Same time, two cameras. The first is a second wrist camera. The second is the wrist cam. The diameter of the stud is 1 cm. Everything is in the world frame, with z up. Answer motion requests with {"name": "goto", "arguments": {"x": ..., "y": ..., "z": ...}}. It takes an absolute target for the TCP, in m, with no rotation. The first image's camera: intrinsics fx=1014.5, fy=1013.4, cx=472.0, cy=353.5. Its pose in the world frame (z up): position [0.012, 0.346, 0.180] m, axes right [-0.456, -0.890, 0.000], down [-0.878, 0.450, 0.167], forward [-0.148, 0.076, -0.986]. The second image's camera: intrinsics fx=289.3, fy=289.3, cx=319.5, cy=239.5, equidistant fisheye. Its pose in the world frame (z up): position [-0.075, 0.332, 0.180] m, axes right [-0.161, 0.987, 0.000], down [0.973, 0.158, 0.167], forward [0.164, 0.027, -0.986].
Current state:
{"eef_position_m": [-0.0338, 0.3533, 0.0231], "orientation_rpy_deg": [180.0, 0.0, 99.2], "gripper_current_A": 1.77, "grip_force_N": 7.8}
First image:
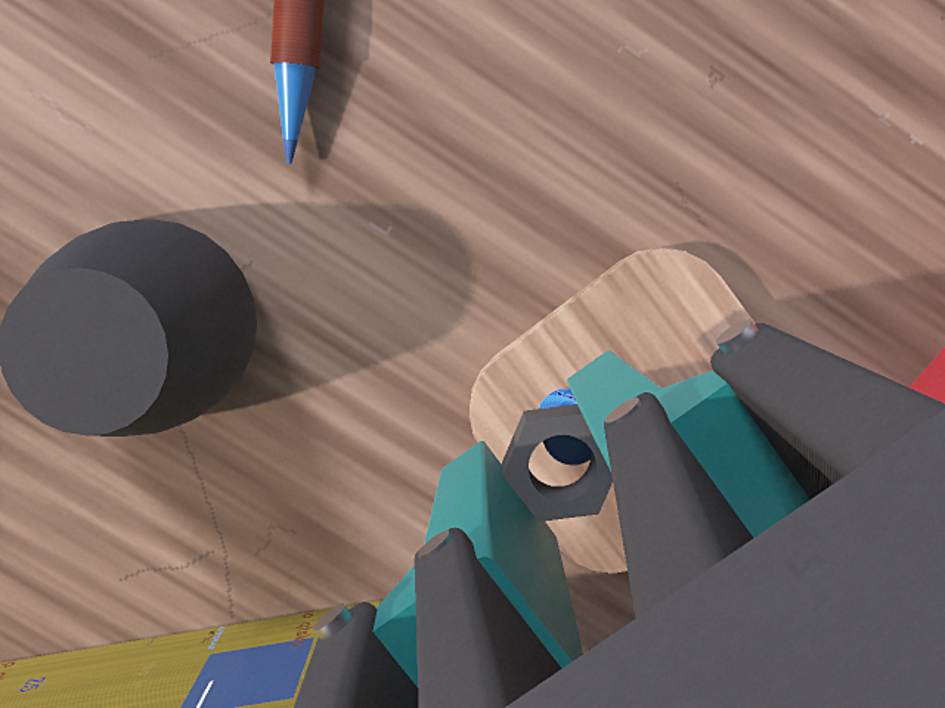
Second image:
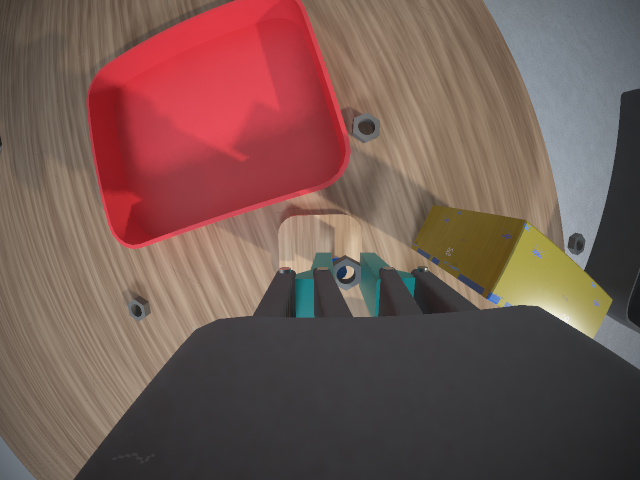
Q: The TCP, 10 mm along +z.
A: {"name": "goto", "arguments": {"x": -0.0338, "y": 0.3533, "z": 0.0331}}
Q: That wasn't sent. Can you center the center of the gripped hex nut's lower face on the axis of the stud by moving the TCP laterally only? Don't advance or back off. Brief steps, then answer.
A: Now at [-0.0338, 0.3533, 0.0231]
Move by [0.0014, -0.0035, 0.0000]
x: -0.0338 + 0.0014 = -0.0324
y: 0.3533 - 0.0035 = 0.3498
z: 0.0231 + 0.0000 = 0.0231
Final answer: {"name": "goto", "arguments": {"x": -0.0324, "y": 0.3498, "z": 0.0231}}
